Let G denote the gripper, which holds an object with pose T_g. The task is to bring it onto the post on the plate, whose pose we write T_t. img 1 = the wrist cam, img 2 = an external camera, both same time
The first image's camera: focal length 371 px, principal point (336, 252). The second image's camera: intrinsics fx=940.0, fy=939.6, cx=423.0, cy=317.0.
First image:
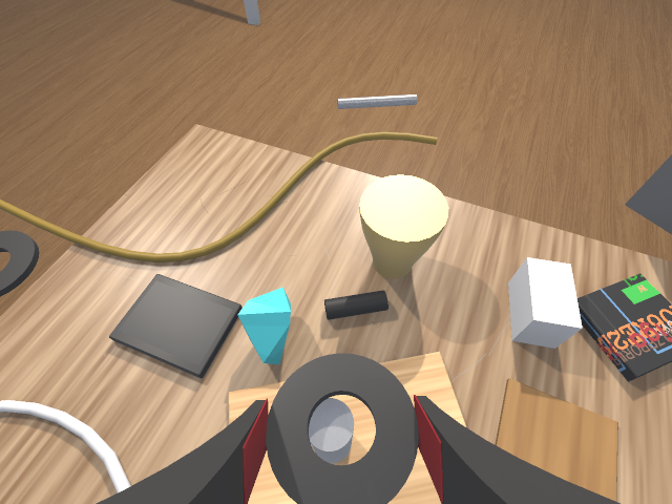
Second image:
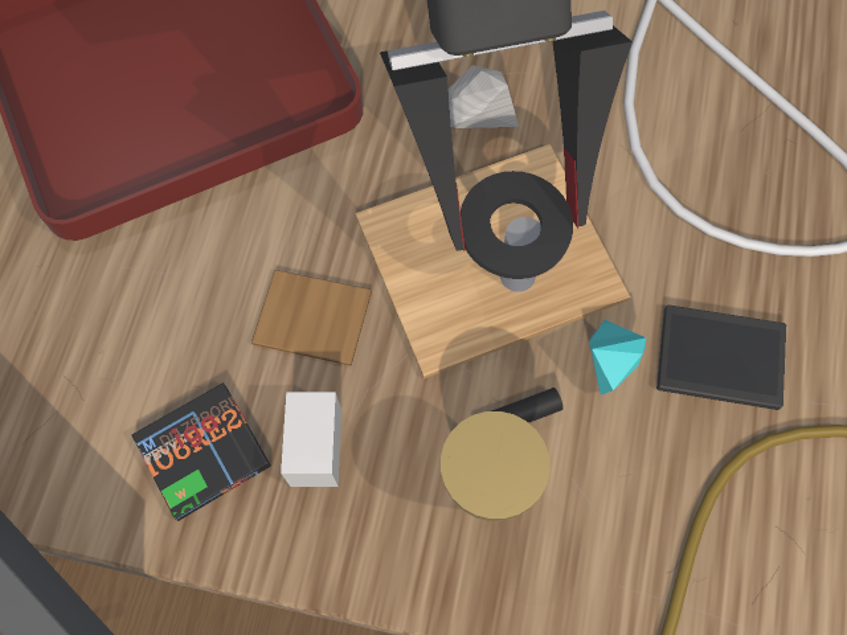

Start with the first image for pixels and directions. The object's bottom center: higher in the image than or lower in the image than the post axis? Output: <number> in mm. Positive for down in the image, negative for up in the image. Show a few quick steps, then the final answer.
Bottom at (342, 429), post at (329, 423)
Gap along the axis ≈ 4.6 mm
Pushed straight on, it lands at (342, 431)
Its miss has a component of 7.6 px down in the image
Scale that way ≈ 2.89 px/mm
Offset = 7.6 / 2.89 = 2.6 mm
=> +2.6
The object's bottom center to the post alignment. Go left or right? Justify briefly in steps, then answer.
Bottom at (342, 429), post at (329, 423)
Gap along the axis ≈ 4.6 mm
Pushed straight on, it lands at (342, 431)
Its miss has a component of 12.5 px right
Scale that way ≈ 2.65 px/mm
Offset = 12.5 / 2.65 = 4.7 mm
=> Left
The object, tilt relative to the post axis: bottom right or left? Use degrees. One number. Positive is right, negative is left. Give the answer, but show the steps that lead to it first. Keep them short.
Bottom at (342, 429)
10 mm back along its center line: (340, 422)
If it were straight, that would be at (342, 424)
The difference has a component of 1.6 px left
At about 2.91 px/mm, that's 1.6 / 2.91 = 0.5 mm
Its back end leans asin(0.5 / 10) = 3° that way, so its bottom points right
=> +3
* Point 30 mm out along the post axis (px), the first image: (326, 406)
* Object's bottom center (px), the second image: (514, 226)
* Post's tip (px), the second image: (525, 234)
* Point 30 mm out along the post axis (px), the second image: (530, 203)
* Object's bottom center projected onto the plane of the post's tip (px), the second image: (514, 231)
